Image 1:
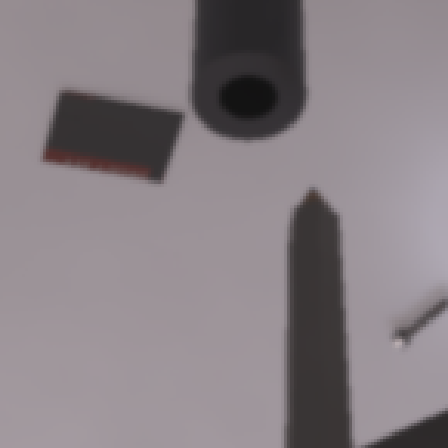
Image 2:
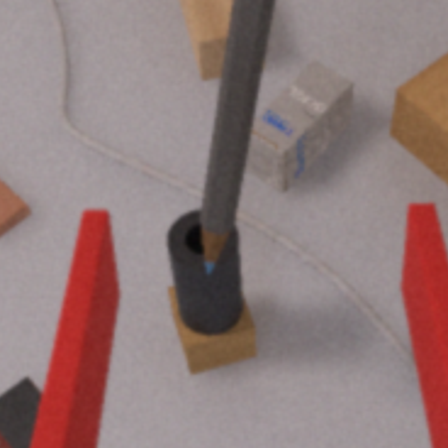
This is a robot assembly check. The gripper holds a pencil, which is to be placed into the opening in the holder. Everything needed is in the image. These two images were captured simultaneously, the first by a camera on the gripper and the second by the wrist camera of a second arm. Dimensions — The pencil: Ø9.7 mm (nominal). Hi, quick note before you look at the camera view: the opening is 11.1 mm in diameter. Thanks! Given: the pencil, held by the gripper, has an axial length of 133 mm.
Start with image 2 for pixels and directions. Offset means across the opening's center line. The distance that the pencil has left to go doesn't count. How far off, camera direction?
18 mm too close to the camera.
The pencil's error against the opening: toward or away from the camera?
Toward
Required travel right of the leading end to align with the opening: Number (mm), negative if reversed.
-1
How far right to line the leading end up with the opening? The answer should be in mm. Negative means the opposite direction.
-1
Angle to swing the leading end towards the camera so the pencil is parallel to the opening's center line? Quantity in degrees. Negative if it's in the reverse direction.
-18
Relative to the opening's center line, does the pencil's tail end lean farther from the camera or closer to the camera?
Farther
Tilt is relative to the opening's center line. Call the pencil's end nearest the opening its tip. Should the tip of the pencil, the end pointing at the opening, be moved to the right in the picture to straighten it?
Yes
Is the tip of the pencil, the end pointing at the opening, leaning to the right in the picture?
No
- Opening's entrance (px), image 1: [248, 97]
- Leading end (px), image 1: [313, 188]
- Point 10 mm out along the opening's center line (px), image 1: [248, 132]
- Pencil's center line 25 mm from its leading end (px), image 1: [314, 241]
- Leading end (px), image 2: [208, 271]
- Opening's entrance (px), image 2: [203, 238]
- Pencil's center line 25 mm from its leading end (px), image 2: [220, 199]
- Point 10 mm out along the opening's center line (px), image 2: [200, 220]
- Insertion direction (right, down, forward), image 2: [0.01, 0.49, 0.87]
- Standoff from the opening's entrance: 11 mm
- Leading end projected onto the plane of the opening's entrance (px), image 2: [211, 291]
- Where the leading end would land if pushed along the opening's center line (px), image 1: [311, 150]
